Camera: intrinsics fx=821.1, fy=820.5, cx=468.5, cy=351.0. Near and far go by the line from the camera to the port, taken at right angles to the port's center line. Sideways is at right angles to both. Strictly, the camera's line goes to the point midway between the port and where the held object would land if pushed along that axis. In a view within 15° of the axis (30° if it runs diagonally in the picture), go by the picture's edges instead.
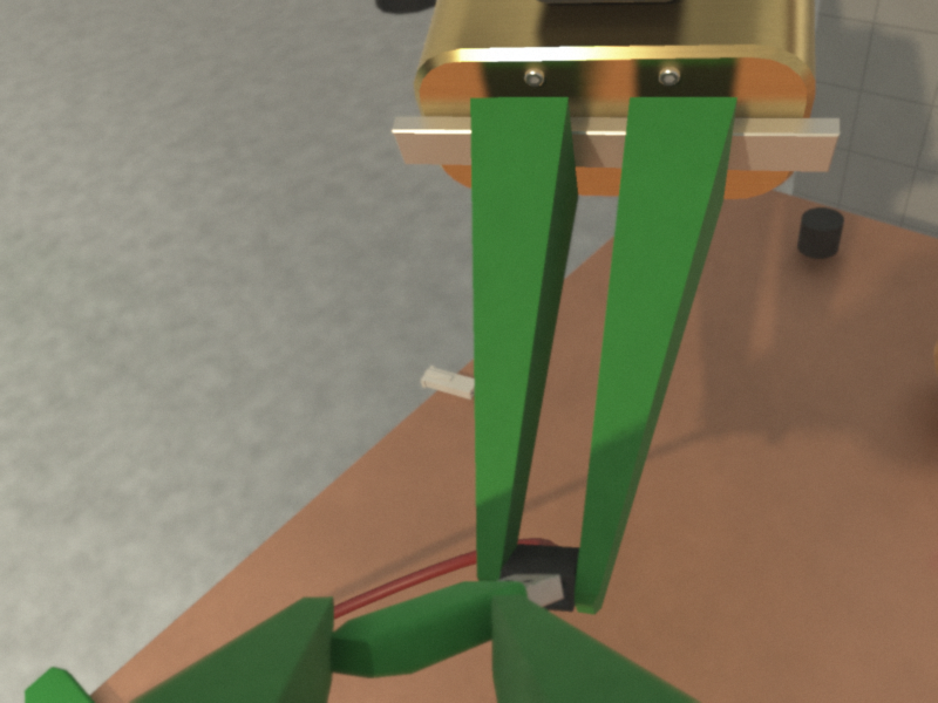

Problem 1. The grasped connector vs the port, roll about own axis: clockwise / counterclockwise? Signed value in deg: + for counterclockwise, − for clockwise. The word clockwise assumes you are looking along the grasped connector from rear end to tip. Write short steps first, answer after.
Across its tip, its midline runs from (536, 574) to (540, 597)
Matched to the port, that would run from (538, 574) to (538, 597)
So it's rolled about 13° counterclockwise
So: 13
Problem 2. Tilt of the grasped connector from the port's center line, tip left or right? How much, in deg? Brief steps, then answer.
Tip at (538, 585)
30 mm back along its center line: (423, 629)
If it were straight, that would be at (514, 641)
The difference has a component of 89.7 px left
At about 6.15 px/mm, that's 89.7 / 6.15 = 14.6 mm
Its rear end leans asin(14.6 / 30) = 29° that way, so its tip points right
So: 29° right
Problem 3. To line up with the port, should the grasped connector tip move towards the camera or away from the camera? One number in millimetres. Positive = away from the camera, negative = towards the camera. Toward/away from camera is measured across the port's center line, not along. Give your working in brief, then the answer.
Tip at (538, 585), port at (536, 591)
Gap along the axis ≈ 3.8 mm
Pushed straight in, it lands at (541, 580)
Its miss has a component of 12.4 px towards the camera
Scale that way ≈ 4.87 px/mm
Offset = 12.4 / 4.87 = 2.5 mm
So: 2.5
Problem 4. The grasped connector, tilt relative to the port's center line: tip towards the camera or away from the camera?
towards
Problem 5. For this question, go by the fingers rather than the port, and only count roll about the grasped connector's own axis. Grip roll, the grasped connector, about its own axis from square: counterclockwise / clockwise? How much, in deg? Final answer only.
15° counterclockwise
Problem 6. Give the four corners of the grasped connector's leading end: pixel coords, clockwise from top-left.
(514, 574), (560, 574), (564, 598), (518, 596)
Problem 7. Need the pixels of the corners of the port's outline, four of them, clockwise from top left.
(505, 577), (567, 581), (567, 606), (505, 601)
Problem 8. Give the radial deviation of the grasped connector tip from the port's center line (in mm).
2.5
